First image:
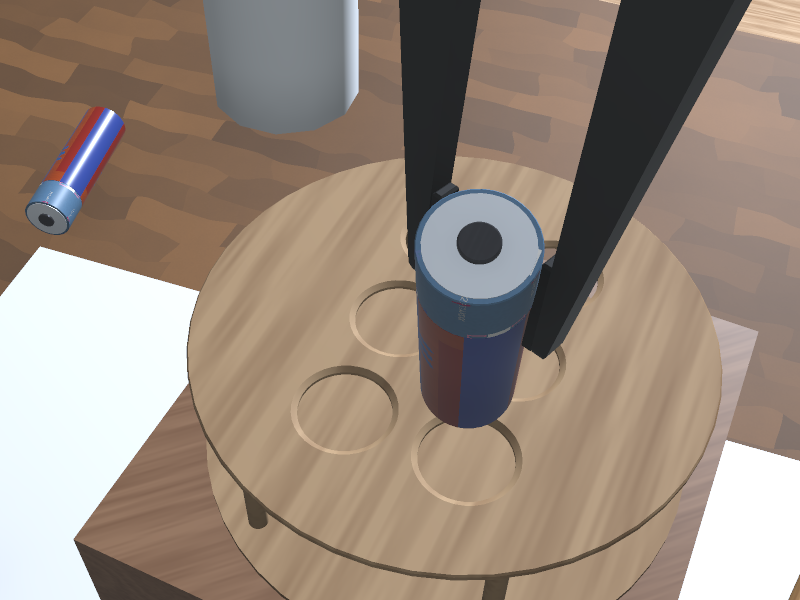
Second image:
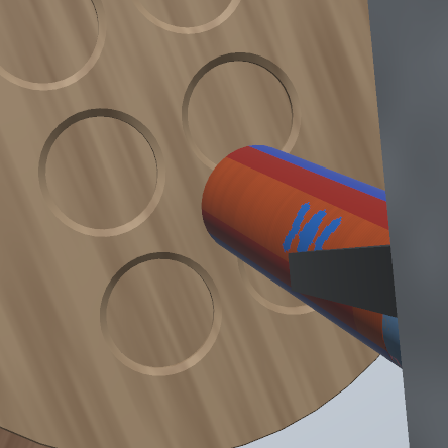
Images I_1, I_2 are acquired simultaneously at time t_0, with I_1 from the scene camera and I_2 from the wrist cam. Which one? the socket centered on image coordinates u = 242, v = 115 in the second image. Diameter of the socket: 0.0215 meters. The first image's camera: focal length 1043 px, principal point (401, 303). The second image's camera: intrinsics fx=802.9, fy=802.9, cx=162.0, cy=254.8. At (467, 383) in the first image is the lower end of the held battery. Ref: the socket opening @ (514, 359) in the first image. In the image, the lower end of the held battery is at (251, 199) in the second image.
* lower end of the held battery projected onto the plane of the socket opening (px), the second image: (242, 199)
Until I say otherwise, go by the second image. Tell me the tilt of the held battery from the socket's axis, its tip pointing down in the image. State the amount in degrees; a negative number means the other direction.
-16
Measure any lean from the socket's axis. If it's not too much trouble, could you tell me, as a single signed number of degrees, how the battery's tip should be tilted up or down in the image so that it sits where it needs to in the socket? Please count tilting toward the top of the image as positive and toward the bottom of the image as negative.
-16°
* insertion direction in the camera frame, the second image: [-0.19, -0.07, 0.98]
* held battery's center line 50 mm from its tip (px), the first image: (475, 294)
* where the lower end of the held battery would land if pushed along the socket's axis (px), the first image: (465, 397)
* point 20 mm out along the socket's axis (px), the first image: (523, 303)
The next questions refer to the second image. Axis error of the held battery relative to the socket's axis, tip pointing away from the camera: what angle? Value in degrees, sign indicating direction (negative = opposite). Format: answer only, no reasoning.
-8
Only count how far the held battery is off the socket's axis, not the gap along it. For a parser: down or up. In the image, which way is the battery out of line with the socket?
down
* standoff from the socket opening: 5.5 mm
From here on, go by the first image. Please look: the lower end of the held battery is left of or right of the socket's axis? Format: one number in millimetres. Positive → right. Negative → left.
-9.8
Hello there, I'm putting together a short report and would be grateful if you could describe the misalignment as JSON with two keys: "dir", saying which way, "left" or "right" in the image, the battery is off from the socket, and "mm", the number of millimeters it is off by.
{"dir": "left", "mm": 9.8}
